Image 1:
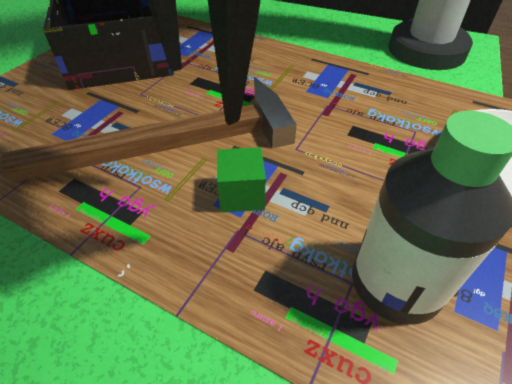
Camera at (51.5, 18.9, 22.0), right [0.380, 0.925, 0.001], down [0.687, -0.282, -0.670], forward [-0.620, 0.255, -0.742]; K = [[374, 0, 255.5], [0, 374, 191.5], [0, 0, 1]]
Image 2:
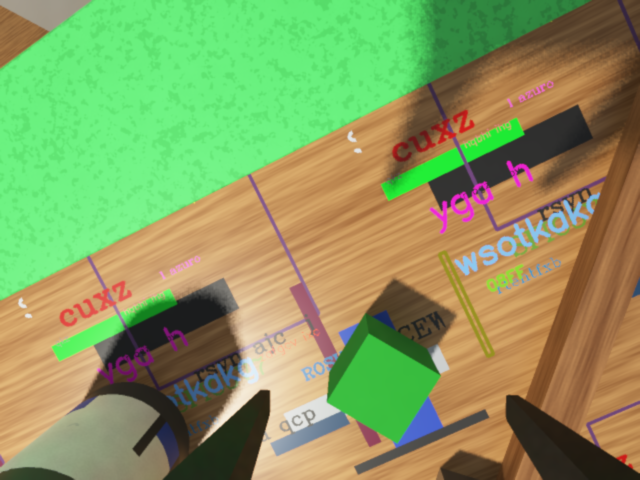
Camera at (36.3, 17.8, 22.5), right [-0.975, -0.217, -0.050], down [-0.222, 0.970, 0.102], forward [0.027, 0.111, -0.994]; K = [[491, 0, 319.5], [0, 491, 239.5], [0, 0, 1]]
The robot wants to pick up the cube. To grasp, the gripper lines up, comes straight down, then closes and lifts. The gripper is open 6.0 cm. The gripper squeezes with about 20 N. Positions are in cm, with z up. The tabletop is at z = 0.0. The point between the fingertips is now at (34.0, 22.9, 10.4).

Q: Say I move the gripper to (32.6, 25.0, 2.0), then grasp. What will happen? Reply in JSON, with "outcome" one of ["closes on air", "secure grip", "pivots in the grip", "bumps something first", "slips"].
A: {"outcome": "secure grip"}

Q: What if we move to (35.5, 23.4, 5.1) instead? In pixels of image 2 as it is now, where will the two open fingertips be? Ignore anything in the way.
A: (249, 341) and (413, 343)

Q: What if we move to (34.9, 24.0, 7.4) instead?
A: (250, 385) and (438, 389)

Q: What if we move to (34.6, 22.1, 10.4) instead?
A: (252, 364) and (488, 369)

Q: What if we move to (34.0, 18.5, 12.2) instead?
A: (300, 242) and (590, 243)
